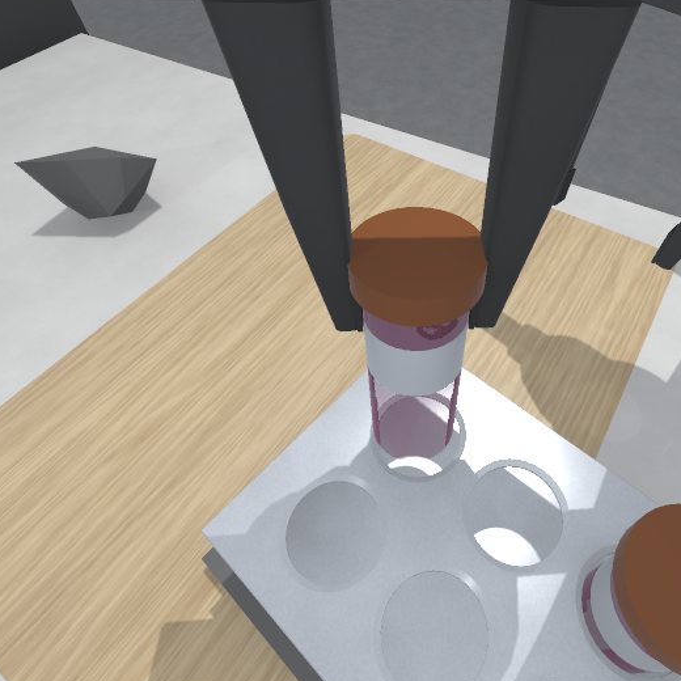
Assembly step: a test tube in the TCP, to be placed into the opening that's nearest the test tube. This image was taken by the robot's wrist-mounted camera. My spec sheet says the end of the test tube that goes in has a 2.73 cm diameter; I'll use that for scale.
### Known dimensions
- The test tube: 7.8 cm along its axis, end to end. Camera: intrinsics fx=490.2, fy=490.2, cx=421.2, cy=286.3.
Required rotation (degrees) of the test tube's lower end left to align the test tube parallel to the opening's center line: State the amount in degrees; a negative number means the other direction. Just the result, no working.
-2

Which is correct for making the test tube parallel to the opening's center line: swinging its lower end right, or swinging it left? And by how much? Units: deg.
Right, 2°

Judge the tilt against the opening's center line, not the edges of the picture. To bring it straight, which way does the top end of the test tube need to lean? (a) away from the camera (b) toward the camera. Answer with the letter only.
b

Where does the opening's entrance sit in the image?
(418, 432)

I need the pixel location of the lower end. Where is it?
(413, 424)

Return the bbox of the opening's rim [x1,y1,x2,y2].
[375, 394, 460, 476]

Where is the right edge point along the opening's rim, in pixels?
(460, 430)

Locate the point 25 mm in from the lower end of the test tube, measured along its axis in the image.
(414, 382)

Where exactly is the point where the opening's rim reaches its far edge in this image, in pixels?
(415, 394)

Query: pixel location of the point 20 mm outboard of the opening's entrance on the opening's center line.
(416, 407)

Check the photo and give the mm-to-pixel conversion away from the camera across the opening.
2.8

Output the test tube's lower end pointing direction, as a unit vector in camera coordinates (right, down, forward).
[-0.02, 0.71, 0.70]

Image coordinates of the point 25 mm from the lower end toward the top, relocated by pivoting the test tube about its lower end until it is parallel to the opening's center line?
(411, 389)

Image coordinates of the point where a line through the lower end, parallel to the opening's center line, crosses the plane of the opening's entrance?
(413, 432)
